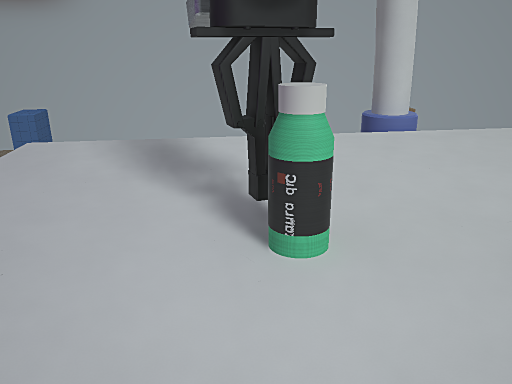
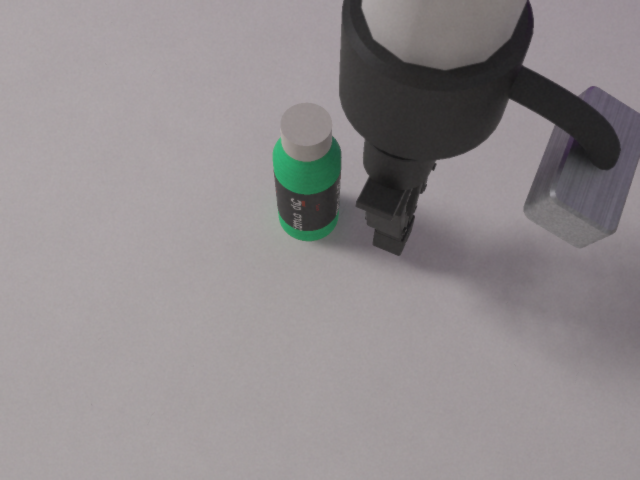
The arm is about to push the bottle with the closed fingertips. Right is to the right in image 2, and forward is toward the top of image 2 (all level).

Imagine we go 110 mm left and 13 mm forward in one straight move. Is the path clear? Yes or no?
No
